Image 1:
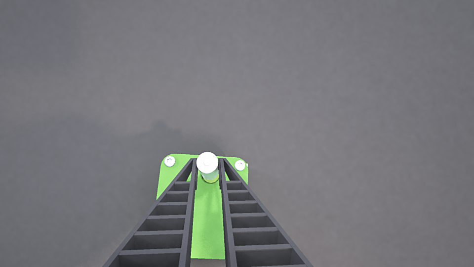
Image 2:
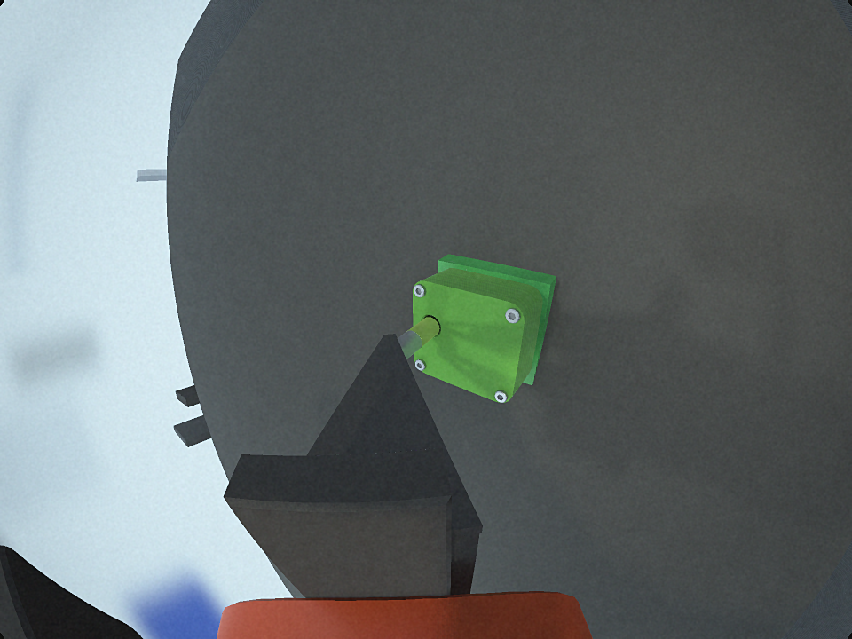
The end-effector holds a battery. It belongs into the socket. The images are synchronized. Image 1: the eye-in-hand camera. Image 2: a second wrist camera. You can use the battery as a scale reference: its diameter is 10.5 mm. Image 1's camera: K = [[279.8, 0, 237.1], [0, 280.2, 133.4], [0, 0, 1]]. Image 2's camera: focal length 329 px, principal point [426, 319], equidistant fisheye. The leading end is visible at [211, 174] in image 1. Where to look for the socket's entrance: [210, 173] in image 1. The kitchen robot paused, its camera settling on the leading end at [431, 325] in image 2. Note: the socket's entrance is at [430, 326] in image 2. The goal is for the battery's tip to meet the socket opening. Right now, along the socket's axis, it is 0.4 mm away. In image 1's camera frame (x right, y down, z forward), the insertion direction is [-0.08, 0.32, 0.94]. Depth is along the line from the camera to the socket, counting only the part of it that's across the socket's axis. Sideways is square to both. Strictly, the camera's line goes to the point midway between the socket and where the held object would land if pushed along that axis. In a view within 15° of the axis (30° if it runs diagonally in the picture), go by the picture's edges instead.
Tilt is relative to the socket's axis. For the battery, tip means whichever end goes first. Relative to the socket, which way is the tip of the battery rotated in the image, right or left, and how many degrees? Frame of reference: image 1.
Right, 2 degrees
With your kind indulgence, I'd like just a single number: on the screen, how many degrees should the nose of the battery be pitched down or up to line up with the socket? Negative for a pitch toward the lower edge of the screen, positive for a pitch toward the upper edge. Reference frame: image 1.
-3°
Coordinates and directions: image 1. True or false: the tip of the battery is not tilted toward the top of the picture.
False
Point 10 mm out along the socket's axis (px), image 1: [210, 170]
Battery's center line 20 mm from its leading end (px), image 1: [209, 169]
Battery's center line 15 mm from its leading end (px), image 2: [415, 338]
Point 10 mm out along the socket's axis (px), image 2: [419, 333]
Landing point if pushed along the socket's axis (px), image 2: [431, 325]
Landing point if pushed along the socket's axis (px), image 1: [211, 174]
